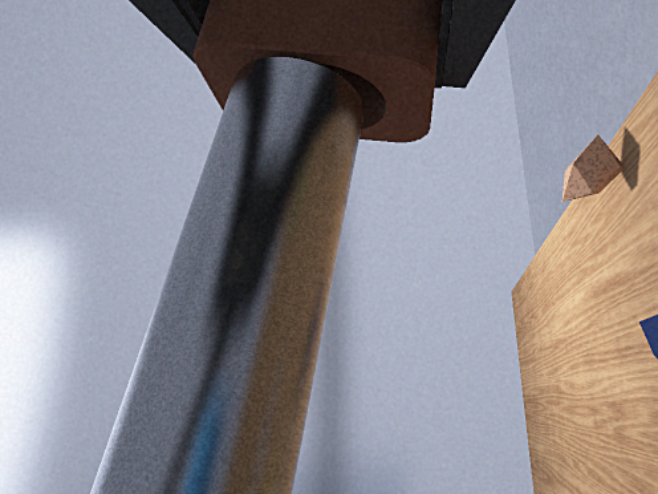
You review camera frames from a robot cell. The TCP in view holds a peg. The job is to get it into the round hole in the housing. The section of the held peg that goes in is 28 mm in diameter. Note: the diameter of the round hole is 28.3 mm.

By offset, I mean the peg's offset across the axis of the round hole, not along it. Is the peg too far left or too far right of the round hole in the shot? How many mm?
Left, 5.2 mm
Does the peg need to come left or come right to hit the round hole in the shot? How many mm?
Right, 5.2 mm
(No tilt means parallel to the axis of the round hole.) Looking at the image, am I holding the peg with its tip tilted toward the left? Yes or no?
No
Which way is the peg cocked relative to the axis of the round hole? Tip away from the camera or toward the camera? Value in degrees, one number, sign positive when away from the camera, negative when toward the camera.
4
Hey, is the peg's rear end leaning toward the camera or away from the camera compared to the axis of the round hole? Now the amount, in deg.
Toward, 4 deg
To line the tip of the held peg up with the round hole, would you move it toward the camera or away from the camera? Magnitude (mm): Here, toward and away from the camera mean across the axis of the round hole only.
Away, 3.7 mm
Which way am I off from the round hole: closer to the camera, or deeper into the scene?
Closer to the camera.
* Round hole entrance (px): (324, 100)
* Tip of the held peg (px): (301, 94)
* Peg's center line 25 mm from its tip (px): (274, 196)
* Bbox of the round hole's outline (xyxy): [261, 62, 386, 131]
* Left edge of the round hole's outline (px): (261, 86)
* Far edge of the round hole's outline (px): (317, 129)
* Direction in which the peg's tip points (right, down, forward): [0.12, -0.87, 0.48]
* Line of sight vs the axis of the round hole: 59 deg
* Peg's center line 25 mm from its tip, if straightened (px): (279, 201)
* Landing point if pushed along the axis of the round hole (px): (303, 87)
